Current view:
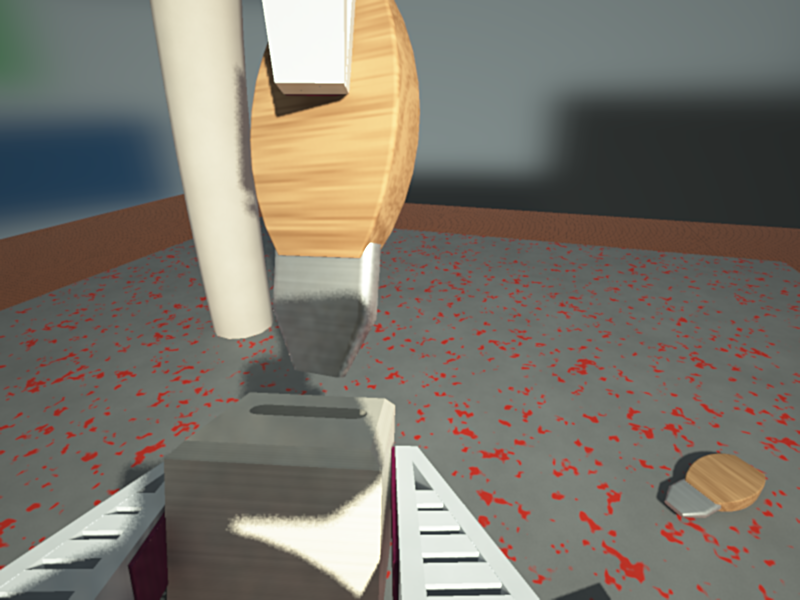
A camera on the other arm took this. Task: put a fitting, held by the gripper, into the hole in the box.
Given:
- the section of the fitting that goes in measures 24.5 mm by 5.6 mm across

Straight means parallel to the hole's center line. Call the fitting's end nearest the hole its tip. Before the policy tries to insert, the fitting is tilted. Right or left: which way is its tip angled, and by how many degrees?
Left, 2 degrees

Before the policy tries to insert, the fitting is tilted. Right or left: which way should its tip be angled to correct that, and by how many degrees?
Right, 2 degrees

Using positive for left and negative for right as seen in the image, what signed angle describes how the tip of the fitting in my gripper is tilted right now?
2°

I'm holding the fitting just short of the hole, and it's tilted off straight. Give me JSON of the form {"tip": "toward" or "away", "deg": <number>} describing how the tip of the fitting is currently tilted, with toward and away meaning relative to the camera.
{"tip": "toward", "deg": 2}

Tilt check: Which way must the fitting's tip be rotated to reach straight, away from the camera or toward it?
The tip must be rotated 2° away from the camera.

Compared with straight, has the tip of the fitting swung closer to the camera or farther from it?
closer

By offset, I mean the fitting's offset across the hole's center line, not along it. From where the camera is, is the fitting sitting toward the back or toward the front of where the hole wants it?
front

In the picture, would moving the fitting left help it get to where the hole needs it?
Yes

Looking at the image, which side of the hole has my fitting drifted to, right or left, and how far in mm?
Right, 2.2 mm
